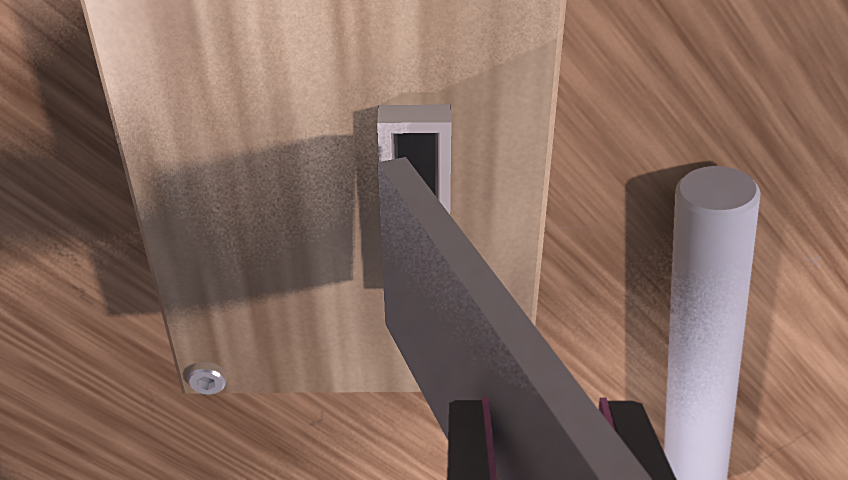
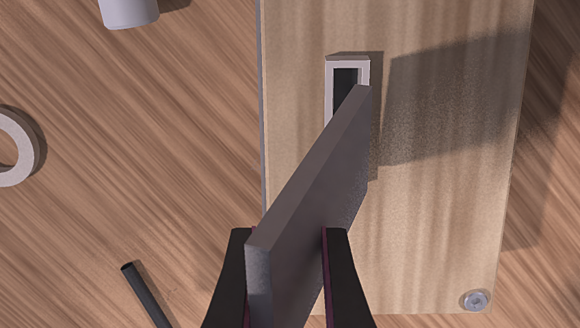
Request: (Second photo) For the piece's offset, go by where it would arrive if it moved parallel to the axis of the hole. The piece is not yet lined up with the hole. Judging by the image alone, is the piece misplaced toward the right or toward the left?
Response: Toward the right

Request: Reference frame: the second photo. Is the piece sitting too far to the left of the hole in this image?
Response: No

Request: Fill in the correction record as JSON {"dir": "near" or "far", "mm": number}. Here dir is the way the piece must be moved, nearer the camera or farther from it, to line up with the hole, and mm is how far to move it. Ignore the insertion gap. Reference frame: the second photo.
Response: {"dir": "near", "mm": 1}

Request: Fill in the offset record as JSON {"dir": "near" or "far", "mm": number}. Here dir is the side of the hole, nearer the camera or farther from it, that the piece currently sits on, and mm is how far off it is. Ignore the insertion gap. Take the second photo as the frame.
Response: {"dir": "far", "mm": 1}

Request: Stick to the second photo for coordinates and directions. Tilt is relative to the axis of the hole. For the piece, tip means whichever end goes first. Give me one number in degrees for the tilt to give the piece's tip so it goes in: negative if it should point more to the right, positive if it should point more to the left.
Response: +21°
